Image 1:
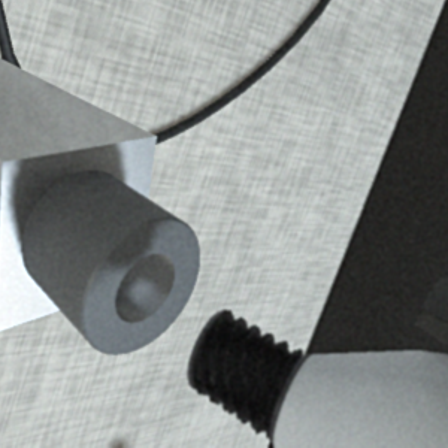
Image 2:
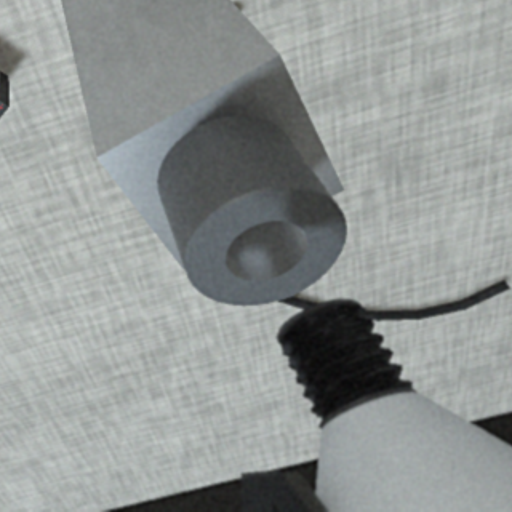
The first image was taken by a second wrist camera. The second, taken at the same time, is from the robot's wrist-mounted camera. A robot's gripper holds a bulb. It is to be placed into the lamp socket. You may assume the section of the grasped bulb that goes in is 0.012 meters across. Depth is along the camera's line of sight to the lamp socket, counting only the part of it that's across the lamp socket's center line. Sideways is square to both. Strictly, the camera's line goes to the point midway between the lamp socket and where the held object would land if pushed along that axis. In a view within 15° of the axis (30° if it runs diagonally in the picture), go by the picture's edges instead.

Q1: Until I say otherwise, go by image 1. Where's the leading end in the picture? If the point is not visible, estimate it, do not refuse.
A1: (208, 347)

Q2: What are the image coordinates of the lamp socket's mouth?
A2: (145, 288)

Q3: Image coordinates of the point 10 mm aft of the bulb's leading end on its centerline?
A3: (279, 391)

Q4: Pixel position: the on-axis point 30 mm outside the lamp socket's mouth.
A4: (310, 428)

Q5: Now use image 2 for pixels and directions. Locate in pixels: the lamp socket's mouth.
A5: (266, 252)

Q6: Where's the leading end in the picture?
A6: (317, 321)

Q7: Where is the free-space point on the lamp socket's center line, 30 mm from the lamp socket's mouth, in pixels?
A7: (365, 441)

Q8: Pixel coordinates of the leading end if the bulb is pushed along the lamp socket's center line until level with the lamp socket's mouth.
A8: (270, 236)

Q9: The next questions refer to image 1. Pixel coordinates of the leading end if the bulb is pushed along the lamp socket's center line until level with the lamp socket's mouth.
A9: (134, 283)

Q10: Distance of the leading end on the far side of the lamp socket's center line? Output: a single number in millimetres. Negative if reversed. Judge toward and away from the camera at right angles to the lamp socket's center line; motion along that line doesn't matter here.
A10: -3.3

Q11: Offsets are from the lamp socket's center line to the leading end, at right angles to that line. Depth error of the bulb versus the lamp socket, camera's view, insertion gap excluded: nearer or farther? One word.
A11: nearer

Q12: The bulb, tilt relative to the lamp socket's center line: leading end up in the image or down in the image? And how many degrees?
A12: 10° down

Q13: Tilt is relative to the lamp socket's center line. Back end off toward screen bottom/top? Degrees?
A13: Toward screen top, 10°

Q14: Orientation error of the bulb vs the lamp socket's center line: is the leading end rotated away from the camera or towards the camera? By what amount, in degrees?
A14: 10° towards

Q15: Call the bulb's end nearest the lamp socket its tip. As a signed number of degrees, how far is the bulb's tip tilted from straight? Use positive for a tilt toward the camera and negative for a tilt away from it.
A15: +10°

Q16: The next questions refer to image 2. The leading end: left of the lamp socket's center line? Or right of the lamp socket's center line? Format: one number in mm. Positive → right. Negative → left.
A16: 1.7

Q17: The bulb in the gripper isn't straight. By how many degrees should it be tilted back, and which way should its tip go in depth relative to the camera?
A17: 14°, tip away from the camera
